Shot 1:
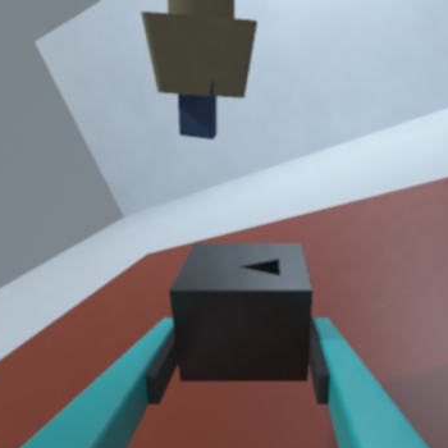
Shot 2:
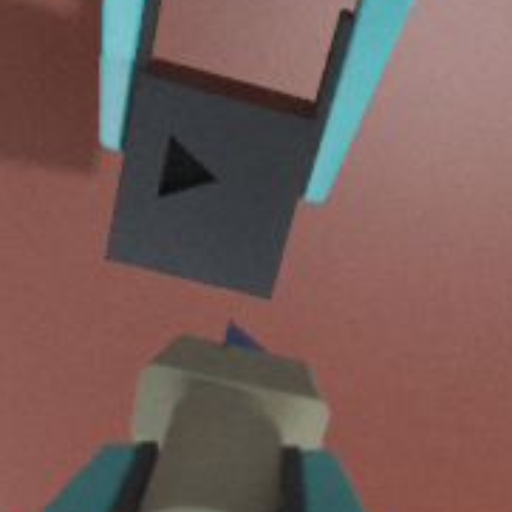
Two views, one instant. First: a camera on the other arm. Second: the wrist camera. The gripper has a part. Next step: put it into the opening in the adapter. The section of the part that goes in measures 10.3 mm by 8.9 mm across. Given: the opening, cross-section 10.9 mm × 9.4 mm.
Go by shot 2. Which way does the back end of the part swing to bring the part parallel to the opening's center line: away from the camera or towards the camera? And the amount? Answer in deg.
away, 1°
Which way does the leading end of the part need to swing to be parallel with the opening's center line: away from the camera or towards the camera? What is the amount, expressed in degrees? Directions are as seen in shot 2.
towards, 1°
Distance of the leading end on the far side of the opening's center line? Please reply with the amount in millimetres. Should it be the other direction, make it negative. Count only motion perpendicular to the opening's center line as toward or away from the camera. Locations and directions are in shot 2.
19
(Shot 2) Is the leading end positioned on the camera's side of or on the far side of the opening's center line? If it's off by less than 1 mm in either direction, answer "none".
far side
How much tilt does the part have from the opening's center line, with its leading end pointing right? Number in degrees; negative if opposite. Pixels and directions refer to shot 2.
3
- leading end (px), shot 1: [203, 136]
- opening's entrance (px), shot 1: [266, 266]
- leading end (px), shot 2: [242, 353]
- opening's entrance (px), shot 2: [181, 170]
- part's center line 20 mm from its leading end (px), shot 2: [231, 409]
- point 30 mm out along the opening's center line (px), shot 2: [163, 218]
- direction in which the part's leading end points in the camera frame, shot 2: [0.04, -0.43, 0.90]
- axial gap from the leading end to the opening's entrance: 27 mm
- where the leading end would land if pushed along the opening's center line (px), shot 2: [245, 292]
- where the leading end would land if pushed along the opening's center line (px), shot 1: [210, 243]
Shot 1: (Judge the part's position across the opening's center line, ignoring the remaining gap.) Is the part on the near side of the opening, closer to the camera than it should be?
No
